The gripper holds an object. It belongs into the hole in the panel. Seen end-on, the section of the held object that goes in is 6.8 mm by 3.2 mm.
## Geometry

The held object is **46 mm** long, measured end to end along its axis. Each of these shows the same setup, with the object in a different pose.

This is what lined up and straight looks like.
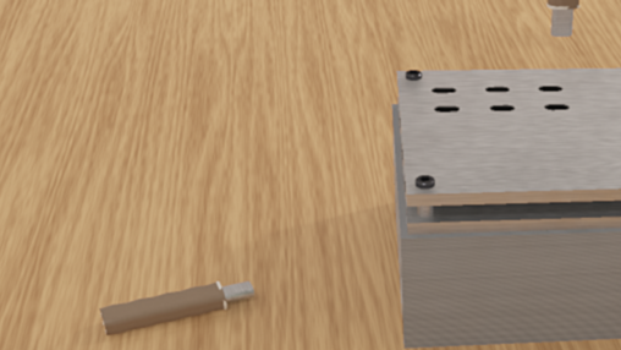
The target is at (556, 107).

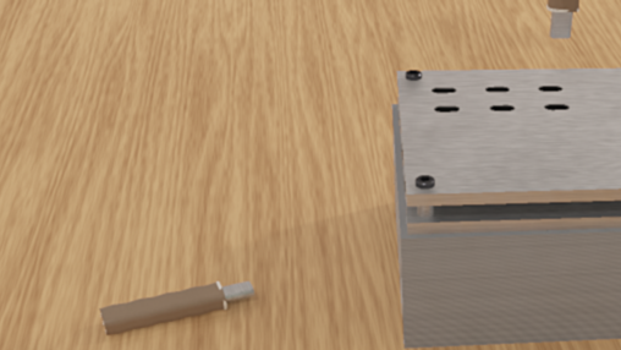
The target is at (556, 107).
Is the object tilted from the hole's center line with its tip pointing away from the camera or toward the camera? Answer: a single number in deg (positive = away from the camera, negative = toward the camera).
2
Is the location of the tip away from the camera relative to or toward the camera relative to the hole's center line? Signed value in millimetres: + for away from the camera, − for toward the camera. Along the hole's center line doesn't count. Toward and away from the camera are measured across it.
2.1
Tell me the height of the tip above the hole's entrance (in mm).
23.3 mm

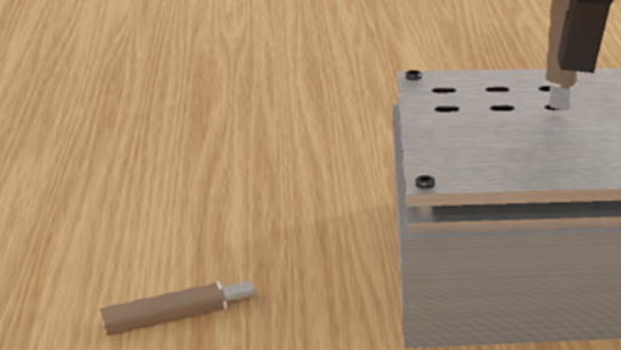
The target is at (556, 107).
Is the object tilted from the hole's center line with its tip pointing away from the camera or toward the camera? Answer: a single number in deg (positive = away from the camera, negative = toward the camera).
9
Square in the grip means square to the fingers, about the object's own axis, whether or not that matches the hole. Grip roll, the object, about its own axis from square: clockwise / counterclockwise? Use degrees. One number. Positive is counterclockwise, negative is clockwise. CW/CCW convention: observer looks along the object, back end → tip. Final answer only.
-30
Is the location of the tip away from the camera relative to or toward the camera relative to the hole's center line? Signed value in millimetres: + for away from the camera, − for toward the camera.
-4.2
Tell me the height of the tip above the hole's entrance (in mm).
2.3 mm

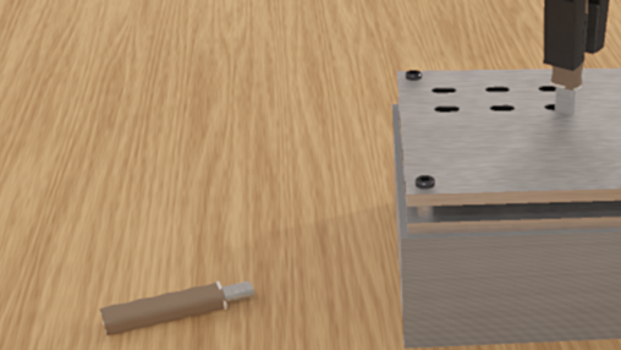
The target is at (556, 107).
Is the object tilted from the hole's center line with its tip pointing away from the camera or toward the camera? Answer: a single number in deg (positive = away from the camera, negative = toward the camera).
0
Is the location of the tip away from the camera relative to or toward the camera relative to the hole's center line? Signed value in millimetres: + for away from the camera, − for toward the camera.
-3.3
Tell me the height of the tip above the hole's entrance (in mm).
0.1 mm

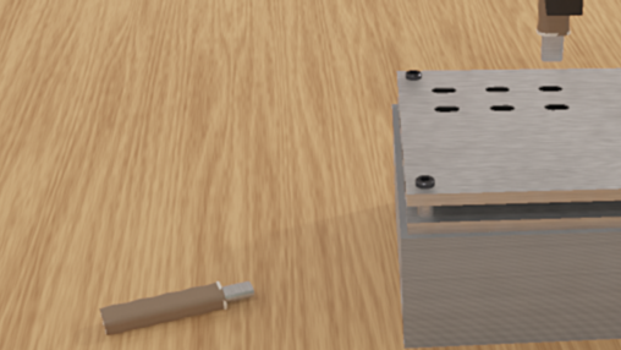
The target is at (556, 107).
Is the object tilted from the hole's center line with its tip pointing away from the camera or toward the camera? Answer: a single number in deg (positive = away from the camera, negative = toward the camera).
5
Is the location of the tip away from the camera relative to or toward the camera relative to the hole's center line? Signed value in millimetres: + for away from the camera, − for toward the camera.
-11.8
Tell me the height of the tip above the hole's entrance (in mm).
21.2 mm

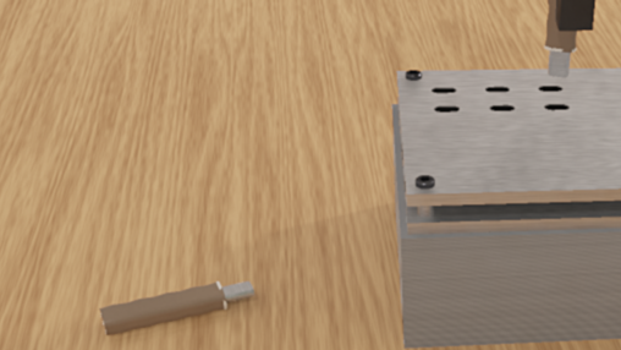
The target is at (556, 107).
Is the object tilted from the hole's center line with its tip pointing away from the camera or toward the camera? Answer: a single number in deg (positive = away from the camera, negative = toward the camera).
2
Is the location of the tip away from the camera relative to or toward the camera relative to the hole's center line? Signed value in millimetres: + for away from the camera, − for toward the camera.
1.7
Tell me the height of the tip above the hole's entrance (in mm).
10.6 mm

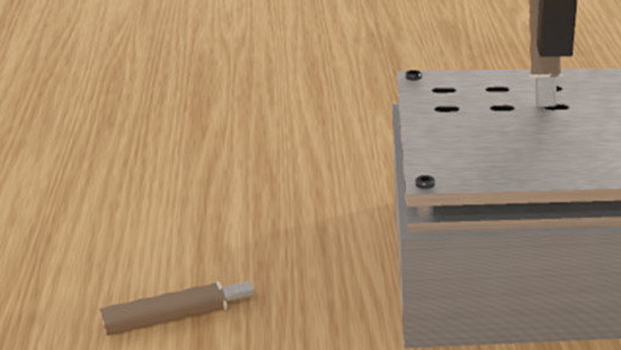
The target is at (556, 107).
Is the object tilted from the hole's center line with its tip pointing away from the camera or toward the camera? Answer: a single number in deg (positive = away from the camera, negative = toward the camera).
-18
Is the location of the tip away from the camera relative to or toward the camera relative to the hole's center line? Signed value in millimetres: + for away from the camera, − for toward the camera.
-0.7
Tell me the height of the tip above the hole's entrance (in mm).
0.7 mm

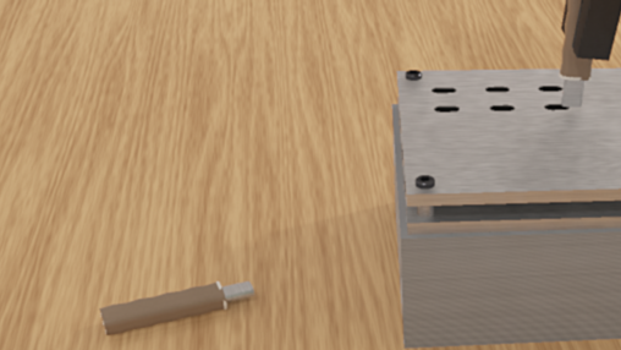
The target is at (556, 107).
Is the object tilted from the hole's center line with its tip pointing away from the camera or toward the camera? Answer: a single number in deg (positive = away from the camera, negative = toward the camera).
-7
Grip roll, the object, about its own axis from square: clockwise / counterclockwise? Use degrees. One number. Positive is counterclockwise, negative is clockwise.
0
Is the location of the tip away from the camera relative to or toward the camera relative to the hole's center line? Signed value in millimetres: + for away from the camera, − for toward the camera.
-3.0
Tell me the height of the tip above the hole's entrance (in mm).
2.3 mm
